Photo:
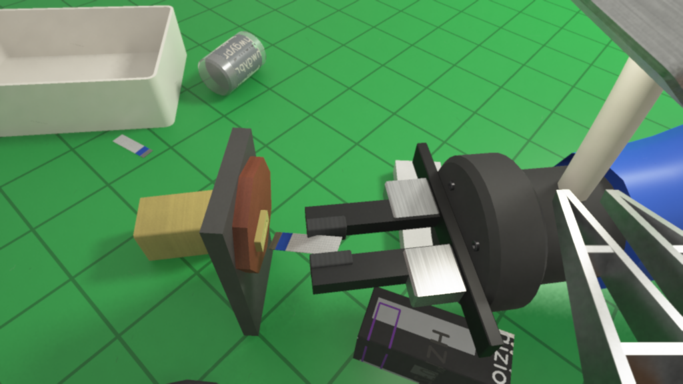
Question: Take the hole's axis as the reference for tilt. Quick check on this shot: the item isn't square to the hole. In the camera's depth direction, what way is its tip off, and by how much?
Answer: Away from the camera, 26°
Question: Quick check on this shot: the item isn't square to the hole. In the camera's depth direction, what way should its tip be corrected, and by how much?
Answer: Toward the camera, 26°
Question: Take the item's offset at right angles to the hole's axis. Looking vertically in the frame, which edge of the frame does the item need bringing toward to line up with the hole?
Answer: The top edge
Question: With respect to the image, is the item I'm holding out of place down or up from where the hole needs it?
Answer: down
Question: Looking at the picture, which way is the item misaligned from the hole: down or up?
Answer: Down
